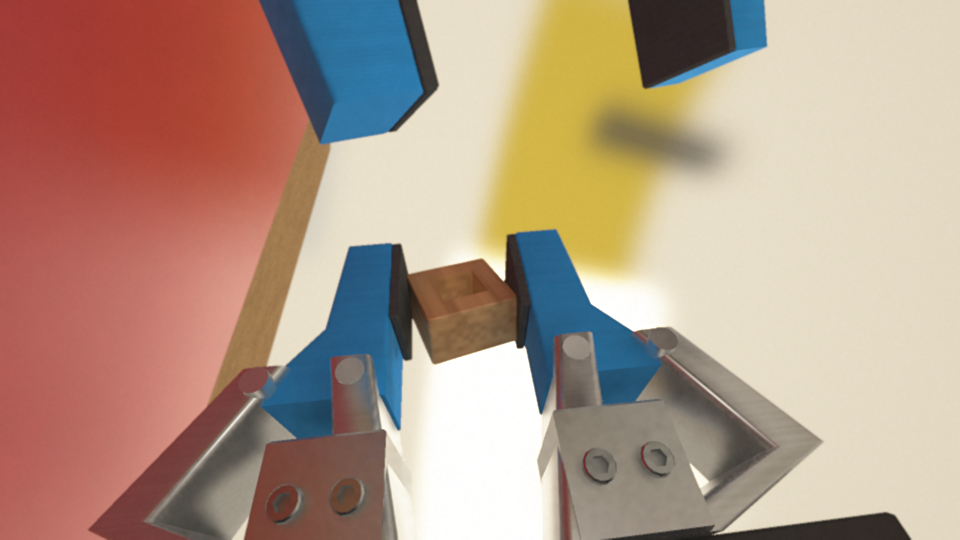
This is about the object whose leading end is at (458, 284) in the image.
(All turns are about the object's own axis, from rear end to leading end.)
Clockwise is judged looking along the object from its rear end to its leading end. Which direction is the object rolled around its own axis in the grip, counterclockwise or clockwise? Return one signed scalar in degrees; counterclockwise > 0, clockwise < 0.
-17
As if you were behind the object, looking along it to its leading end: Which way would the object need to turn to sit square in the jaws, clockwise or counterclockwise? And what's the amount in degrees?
17° counterclockwise
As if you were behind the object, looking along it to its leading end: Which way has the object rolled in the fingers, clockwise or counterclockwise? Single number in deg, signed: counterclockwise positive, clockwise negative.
-17
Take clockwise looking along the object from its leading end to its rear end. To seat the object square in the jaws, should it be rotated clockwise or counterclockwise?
clockwise
